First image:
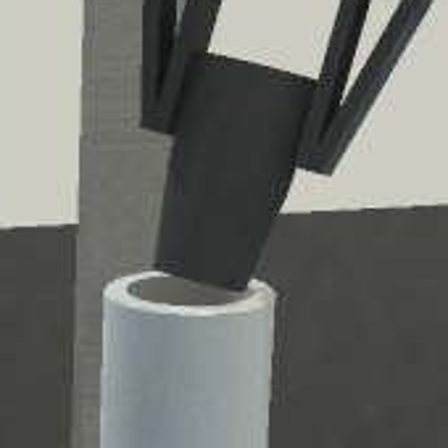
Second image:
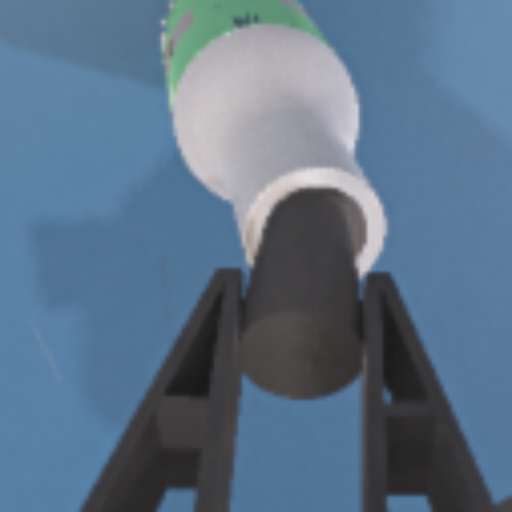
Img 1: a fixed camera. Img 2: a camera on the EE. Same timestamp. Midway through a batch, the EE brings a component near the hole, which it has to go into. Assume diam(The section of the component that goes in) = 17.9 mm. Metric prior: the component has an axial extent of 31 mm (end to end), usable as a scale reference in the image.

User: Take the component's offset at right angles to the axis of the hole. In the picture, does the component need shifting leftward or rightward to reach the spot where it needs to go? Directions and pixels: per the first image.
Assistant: It needs shifting leftward.

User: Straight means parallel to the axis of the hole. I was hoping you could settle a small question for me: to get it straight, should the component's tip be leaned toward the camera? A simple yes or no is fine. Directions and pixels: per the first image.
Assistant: No

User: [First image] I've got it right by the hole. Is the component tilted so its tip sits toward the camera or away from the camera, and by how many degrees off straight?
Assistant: Tip toward the camera, 12°

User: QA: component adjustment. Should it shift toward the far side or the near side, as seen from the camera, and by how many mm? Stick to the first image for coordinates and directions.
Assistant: Far side, 3.3 mm

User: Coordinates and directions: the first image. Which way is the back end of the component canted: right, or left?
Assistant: It's canted right.
